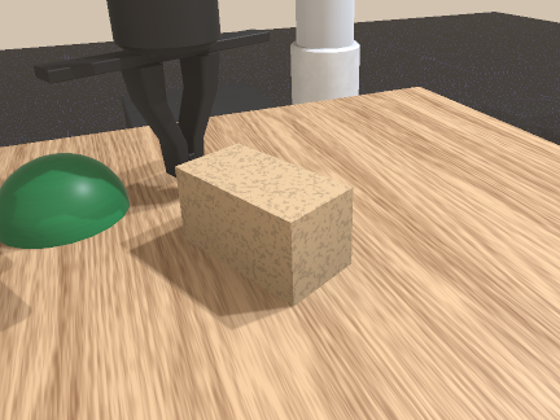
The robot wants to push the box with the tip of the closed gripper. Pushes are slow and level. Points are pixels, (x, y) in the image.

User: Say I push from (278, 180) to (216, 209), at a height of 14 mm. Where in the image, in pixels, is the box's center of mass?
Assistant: (262, 214)

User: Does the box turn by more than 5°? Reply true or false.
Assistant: true
